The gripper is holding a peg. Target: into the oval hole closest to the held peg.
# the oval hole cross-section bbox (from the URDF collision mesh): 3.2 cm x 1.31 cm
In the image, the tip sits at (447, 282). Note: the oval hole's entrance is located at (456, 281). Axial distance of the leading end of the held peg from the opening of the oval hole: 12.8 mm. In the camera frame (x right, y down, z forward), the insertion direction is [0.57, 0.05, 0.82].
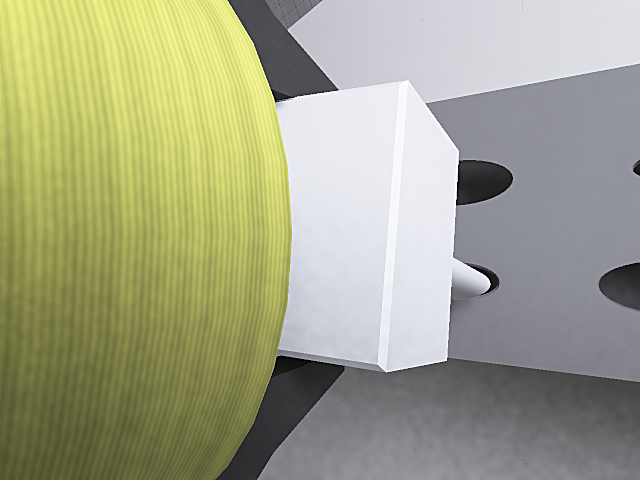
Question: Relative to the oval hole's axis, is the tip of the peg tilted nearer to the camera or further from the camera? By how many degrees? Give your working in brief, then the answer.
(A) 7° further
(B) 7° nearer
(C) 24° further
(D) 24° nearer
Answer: Tip at (447, 282)
50 mm back along its center line: (403, 266)
If it were straight, that would be at (387, 288)
The difference has a component of 17.9 px nearer to the camera
At about 3.1 px/mm, that's 17.9 / 3.1 = 5.8 mm
Its rear end leans asin(5.8 / 50) = 7° that way, so its tip points further from the camera
=> A

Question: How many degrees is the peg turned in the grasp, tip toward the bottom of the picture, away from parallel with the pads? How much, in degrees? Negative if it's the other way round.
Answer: 10

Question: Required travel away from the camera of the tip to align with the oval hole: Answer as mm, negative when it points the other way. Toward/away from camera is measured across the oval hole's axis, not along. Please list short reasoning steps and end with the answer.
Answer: Tip at (447, 282), oval hole at (456, 281)
Gap along the axis ≈ 12.8 mm
Pushed straight in, it lands at (458, 281)
Its miss has a component of 2.6 px nearer to the camera
Scale that way ≈ 2.43 px/mm
Offset = 2.6 / 2.43 = 1.1 mm
=> 1.1

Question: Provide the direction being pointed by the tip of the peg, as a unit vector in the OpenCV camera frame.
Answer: [0.48, 0.18, 0.86]

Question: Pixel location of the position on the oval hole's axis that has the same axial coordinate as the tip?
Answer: (444, 282)
